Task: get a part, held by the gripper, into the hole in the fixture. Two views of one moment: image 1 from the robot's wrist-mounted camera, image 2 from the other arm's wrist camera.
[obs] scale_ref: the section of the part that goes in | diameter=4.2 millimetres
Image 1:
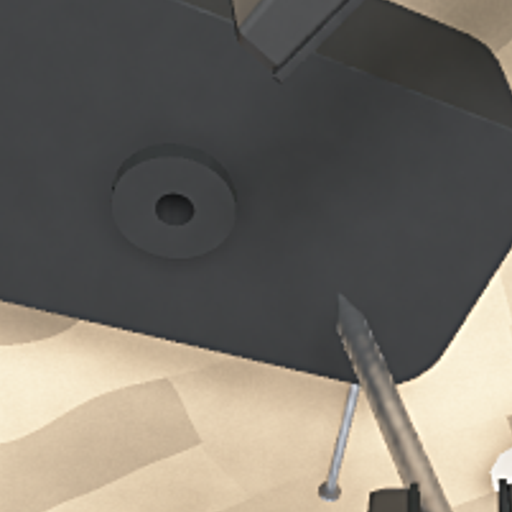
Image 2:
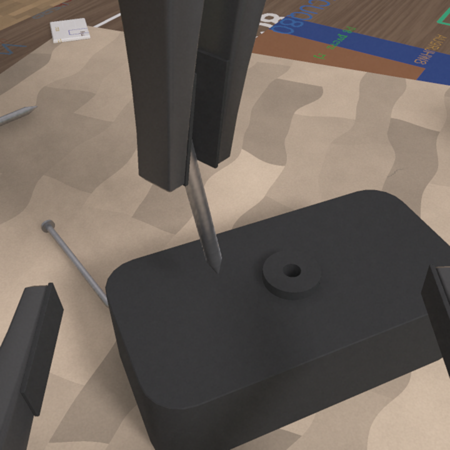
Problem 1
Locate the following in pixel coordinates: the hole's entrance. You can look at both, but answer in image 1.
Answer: (174, 209)
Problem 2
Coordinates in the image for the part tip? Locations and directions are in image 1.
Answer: (338, 294)
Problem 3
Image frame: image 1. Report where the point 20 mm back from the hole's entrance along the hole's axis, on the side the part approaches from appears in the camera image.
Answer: (171, 300)
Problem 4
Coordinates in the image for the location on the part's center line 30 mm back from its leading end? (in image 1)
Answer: (404, 445)
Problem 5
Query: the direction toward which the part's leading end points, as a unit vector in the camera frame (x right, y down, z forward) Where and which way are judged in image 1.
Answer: [-0.34, -0.70, 0.63]
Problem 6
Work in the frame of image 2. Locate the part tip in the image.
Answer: (217, 272)
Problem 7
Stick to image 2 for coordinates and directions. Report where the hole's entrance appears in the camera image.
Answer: (291, 270)
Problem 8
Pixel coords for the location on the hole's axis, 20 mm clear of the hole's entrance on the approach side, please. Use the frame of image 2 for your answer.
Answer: (297, 219)
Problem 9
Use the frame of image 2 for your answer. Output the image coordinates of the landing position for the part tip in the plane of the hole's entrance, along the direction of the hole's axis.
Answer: (218, 297)
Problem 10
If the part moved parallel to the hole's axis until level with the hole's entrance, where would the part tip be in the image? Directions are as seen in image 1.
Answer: (332, 252)
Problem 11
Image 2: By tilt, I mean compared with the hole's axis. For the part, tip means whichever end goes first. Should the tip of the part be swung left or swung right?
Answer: It should be swung left.
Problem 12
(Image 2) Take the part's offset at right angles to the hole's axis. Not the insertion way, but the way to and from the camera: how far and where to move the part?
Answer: 11.8 mm farther from the camera
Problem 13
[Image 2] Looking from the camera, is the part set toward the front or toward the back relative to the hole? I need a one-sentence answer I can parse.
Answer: It is set toward the front.
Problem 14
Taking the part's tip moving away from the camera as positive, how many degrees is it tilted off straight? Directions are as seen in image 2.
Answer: 8°
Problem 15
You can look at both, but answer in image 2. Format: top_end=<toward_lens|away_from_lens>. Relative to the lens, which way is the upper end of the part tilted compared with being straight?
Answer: top_end=toward_lens
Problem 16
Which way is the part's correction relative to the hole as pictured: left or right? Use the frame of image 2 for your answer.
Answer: Right
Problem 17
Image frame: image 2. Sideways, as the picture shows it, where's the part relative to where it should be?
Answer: Too far left
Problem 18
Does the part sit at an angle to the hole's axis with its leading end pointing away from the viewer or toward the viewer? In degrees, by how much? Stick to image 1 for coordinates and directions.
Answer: Toward, 1°
